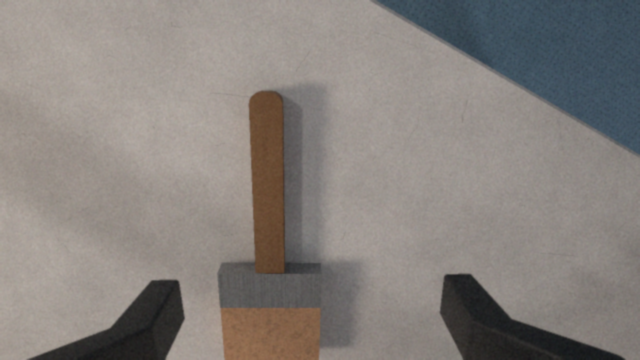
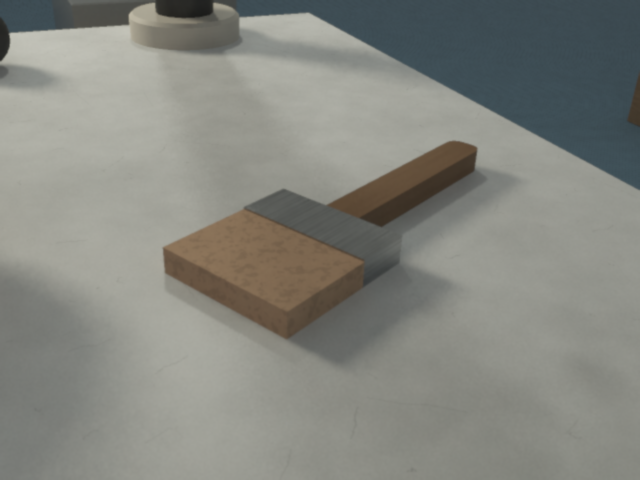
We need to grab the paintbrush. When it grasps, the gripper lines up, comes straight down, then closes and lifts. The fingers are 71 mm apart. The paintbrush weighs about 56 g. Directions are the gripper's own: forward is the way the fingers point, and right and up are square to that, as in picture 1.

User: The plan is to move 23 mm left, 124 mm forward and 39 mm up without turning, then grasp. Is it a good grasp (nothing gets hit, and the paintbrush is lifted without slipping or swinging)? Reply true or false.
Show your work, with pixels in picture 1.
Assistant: Open fingertips: (203, 99) and (332, 98)
Their height above the table: 5 mm
Way in: clear.
The fingers overlap it by 7 mm from their tips.
Width at the pads: 17 mm
Once gripped, the pads press on it head-on.
Weight: about 56 g
Center of mass: (270, 273), 111 mm horizontally from the middle of where it's gripped
The pads can hold that.
Answer: true

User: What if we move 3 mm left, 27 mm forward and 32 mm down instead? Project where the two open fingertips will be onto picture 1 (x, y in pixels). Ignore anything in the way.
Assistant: (207, 328) and (399, 324)

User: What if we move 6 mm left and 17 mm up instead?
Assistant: (149, 245) and (424, 240)

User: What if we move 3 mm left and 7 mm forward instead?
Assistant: (181, 286) and (425, 281)

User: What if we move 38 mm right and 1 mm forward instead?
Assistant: (322, 295) and (574, 289)

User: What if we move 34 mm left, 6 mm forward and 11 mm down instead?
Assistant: (78, 320) and (318, 315)

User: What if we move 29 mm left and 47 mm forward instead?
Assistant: (147, 225) and (329, 222)
